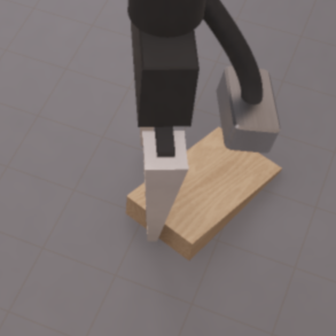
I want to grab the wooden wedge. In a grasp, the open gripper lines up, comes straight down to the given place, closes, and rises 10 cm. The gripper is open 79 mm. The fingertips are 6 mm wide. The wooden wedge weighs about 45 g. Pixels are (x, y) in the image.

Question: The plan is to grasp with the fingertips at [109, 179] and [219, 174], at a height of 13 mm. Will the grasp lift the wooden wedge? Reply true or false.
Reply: false
